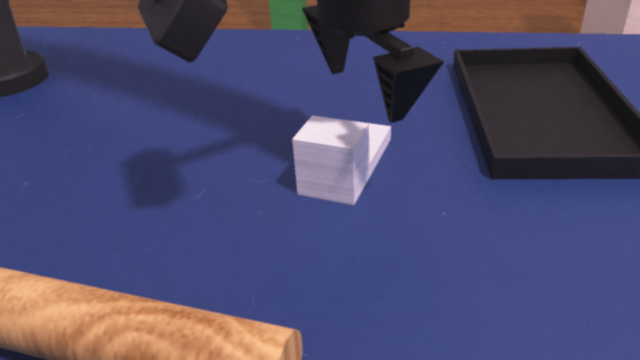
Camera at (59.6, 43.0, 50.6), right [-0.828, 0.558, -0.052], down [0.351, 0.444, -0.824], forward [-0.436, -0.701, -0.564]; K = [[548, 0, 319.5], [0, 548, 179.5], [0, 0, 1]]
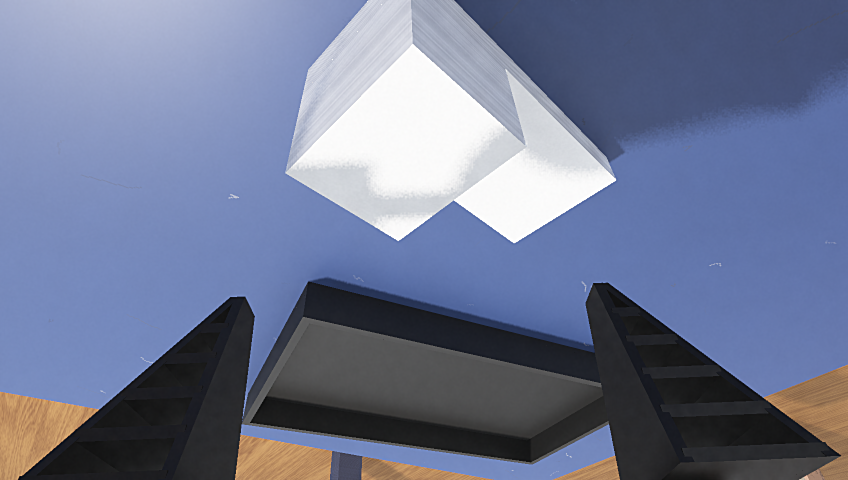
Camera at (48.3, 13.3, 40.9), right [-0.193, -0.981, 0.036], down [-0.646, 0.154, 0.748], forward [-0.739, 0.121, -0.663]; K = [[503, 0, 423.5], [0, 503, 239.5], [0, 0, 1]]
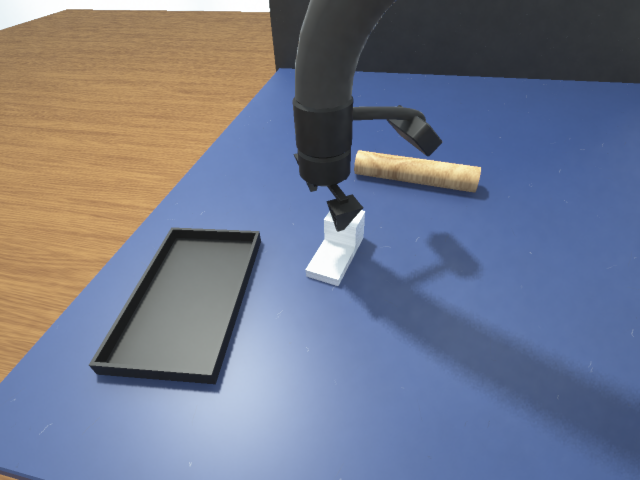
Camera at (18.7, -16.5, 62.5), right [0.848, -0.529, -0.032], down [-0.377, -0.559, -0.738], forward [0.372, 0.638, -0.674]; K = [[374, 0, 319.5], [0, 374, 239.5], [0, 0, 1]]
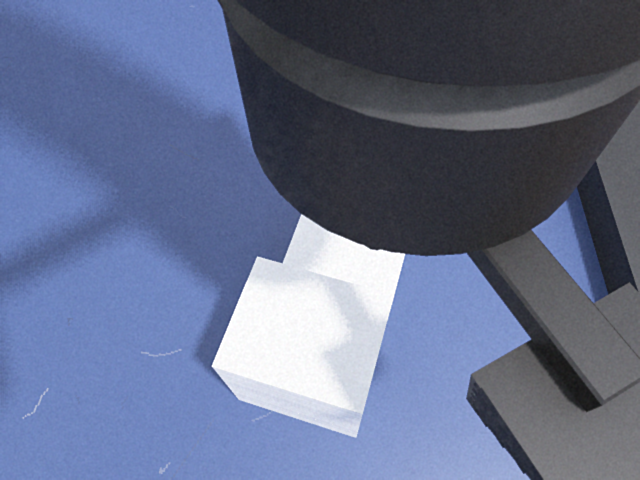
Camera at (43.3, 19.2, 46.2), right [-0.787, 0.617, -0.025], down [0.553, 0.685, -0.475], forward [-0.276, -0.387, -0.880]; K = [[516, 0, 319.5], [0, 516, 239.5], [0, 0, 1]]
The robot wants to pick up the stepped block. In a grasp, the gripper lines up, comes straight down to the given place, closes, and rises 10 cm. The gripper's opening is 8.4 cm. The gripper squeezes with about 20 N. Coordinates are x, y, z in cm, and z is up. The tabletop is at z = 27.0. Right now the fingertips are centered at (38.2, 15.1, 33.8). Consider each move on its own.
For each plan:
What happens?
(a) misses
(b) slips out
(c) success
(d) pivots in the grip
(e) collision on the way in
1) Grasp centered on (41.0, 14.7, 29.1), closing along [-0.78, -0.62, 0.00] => c
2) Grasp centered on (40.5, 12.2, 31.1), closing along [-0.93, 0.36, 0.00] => b
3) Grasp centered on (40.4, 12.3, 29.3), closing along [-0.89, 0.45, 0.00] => b
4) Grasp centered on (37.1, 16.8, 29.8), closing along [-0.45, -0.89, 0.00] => a
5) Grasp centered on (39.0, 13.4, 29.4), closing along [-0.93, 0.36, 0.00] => b
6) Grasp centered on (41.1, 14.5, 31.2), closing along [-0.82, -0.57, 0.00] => c
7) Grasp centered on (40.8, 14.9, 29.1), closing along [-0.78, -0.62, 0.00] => c
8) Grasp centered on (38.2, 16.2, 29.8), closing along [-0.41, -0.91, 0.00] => b
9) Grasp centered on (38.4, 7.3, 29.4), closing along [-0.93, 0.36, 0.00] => a
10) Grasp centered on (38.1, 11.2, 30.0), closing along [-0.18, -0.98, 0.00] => e
